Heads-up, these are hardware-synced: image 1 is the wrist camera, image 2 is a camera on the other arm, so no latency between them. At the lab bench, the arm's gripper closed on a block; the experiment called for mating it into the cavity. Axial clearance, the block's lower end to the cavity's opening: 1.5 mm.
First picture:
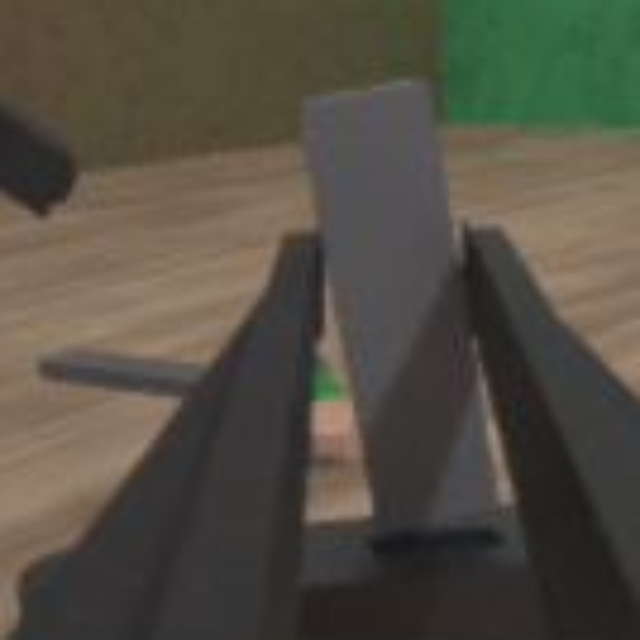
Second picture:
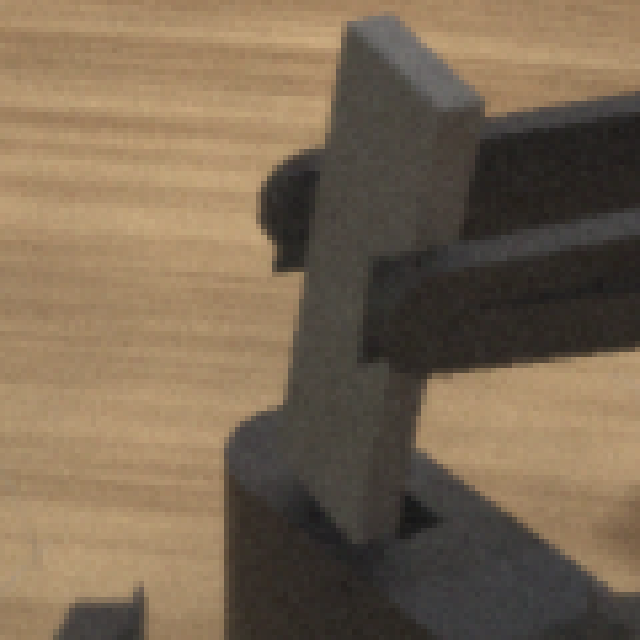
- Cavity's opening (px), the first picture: (436, 541)
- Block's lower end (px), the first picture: (437, 516)
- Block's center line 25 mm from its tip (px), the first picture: (405, 340)
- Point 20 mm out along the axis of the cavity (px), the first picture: (434, 393)
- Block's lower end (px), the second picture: (334, 491)
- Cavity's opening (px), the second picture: (374, 493)
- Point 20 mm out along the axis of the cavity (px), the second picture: (382, 345)
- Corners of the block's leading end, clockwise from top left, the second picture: (275, 452), (316, 438), (395, 532), (353, 547)
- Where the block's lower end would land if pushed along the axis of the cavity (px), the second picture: (334, 502)
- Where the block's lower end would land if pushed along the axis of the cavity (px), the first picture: (437, 527)
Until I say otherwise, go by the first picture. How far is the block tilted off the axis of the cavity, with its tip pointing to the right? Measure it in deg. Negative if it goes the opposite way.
9
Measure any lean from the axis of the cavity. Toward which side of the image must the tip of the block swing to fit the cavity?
Left
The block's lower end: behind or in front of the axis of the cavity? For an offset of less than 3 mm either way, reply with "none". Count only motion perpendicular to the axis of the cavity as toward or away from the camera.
Behind
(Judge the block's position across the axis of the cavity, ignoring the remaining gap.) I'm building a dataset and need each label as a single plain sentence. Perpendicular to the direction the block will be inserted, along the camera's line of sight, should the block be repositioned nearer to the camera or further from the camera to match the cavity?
It should be repositioned nearer to the camera.
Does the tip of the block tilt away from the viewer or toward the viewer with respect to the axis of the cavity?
Away
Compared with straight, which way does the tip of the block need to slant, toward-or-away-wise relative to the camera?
Toward the camera
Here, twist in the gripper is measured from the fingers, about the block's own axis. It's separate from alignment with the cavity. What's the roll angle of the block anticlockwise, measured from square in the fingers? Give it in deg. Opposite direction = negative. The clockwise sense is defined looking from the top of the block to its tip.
5
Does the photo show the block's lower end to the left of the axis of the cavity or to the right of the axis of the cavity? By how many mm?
0.2 mm right
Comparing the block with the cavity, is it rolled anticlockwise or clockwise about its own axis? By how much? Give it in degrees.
6° clockwise
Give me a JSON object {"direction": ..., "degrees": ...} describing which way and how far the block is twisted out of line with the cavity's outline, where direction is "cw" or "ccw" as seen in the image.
{"direction": "cw", "degrees": 6}
